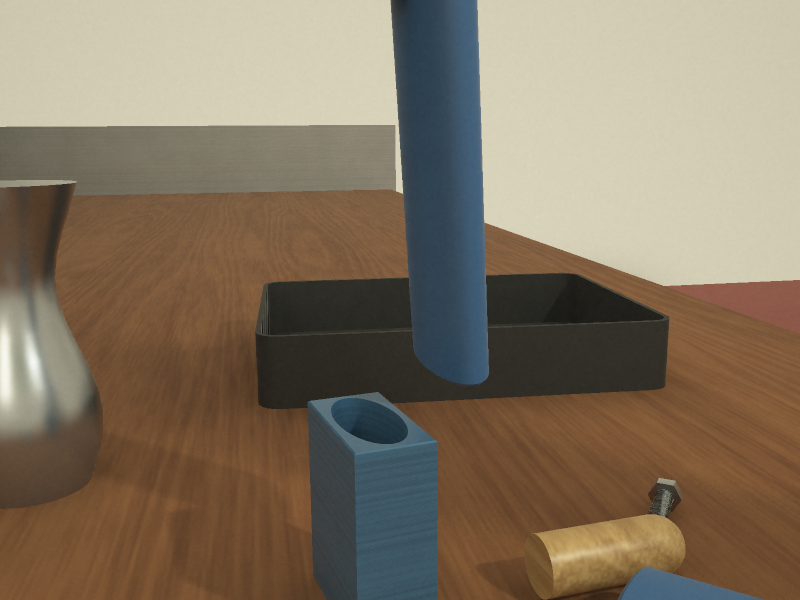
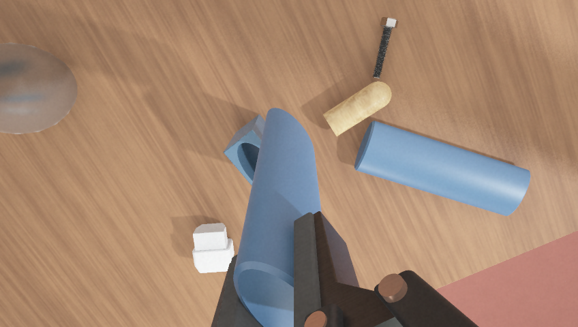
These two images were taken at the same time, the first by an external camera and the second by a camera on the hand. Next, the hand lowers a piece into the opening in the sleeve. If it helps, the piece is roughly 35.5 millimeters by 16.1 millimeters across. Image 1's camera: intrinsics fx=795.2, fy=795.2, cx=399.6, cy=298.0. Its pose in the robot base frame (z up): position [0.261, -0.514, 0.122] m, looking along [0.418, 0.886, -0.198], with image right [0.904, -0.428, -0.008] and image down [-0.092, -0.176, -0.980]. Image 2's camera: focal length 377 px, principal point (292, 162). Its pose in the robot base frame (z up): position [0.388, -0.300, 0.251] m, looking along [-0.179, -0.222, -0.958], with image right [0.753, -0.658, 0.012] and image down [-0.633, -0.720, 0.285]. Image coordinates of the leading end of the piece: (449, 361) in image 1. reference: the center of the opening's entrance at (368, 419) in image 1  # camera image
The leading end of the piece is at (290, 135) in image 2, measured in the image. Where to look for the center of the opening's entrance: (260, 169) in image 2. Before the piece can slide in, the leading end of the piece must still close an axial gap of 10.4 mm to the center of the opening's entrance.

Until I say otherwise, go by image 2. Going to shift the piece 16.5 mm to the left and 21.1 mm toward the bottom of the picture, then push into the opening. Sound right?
No. Swing the piece's tail end 9° toward the top of the picture, pivoting on its tip. Twist it 2° anticlockwise, as seen from its tail end. Then make that move, and push it straight in.
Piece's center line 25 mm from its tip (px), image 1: (445, 274)
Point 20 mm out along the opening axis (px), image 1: (366, 342)
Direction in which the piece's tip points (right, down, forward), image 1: [0.07, 0.94, 0.34]
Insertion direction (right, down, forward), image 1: [0.01, 0.98, 0.20]
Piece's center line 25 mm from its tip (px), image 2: (290, 156)
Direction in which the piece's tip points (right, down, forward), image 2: [0.00, -0.43, 0.90]
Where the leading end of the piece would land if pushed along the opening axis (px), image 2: (290, 131)
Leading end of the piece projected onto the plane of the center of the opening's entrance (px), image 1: (449, 398)
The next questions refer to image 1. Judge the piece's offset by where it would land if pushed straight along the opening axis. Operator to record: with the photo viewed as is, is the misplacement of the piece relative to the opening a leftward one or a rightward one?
Rightward
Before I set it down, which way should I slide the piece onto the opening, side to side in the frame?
Left
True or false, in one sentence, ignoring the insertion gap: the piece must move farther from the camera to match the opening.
False, it must not move farther from the camera.
